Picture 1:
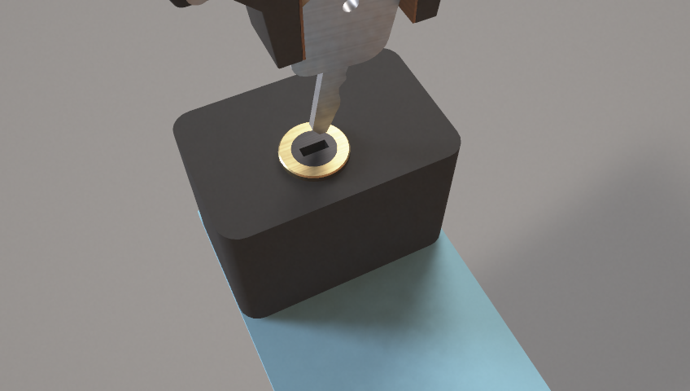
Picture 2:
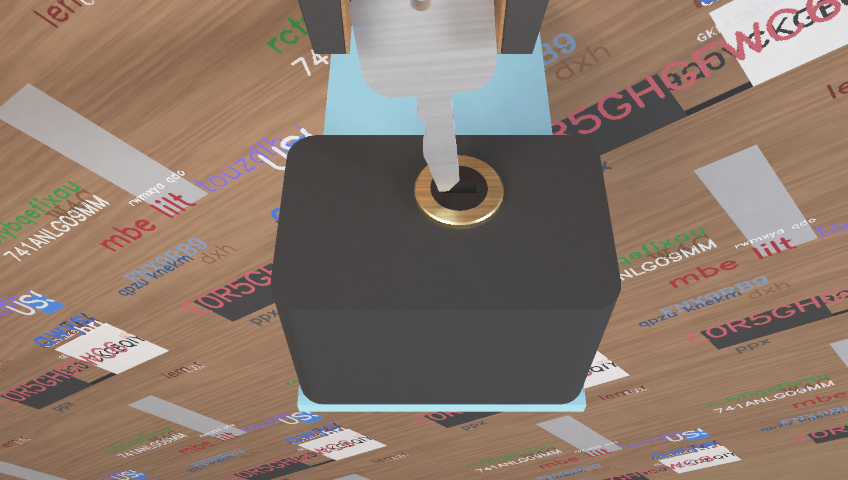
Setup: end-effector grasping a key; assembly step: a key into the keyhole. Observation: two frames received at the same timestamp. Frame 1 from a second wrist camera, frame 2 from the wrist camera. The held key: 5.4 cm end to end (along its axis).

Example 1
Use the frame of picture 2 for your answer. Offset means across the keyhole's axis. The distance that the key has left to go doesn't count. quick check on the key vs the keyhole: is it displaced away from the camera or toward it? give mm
toward the camera, 2.8 mm
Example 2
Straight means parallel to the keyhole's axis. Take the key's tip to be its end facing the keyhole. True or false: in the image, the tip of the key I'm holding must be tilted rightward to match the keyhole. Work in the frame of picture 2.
False
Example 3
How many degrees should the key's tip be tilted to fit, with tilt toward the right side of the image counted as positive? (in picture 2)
-6°
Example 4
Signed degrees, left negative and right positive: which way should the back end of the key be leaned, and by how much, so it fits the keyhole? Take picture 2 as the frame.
+6°
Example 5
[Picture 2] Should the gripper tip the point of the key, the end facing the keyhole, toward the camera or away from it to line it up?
Away from it
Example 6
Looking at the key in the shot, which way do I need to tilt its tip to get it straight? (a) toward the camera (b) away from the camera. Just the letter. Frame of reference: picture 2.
b
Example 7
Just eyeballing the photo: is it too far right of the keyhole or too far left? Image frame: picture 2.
It's too far left.
